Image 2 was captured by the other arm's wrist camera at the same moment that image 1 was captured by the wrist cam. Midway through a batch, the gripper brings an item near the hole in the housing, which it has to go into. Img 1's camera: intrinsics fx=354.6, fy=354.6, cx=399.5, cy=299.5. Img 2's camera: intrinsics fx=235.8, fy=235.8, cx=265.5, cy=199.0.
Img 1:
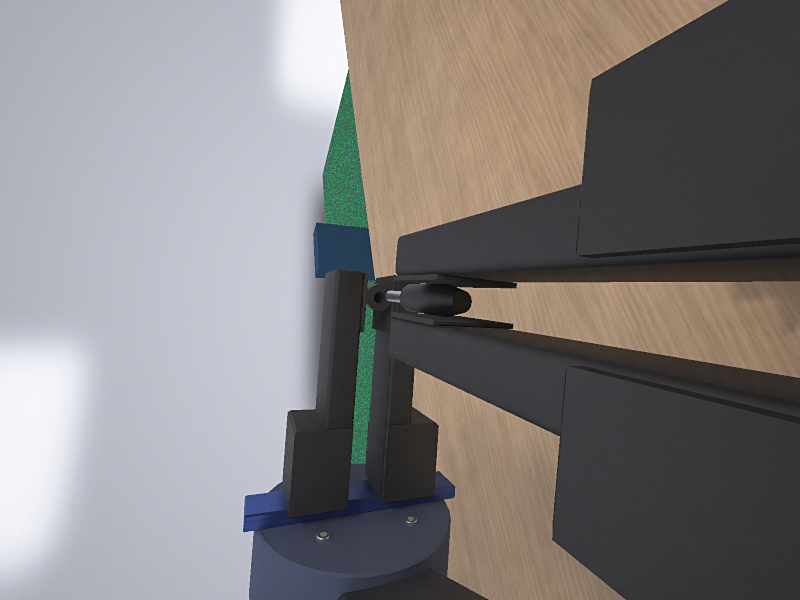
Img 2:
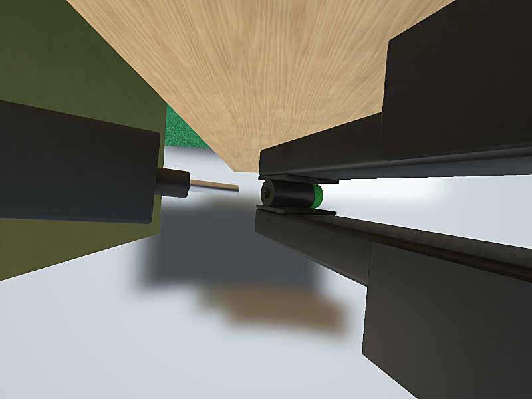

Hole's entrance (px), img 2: (267, 192)

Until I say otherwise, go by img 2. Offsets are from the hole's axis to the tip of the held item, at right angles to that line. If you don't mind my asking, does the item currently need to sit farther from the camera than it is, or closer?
closer
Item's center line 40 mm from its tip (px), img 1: (449, 300)
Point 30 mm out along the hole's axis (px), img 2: (186, 187)
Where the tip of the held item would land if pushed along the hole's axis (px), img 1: (379, 294)

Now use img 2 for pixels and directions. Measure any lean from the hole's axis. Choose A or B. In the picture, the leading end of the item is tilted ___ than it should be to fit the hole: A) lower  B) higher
A

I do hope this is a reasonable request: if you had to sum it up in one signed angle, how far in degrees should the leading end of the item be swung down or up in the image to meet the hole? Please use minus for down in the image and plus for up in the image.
+2°
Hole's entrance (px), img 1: (379, 297)
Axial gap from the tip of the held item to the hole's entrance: 11.6 mm
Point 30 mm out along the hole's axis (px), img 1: (410, 303)
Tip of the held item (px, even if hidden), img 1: (390, 296)
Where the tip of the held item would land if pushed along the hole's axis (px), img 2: (265, 192)
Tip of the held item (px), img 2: (238, 190)
